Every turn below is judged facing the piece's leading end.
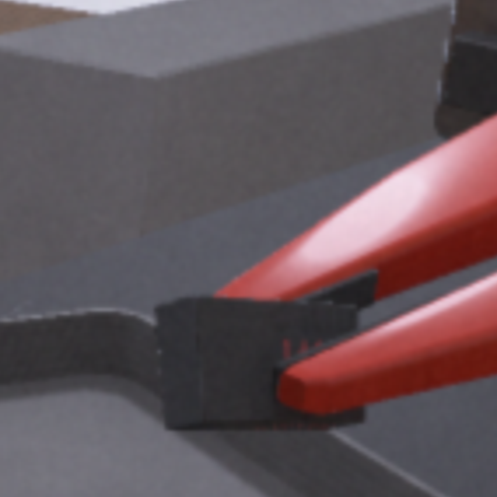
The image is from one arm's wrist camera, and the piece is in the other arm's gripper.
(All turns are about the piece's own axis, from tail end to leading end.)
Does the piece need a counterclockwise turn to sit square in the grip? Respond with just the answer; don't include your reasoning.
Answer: No

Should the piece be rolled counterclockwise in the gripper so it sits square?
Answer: No
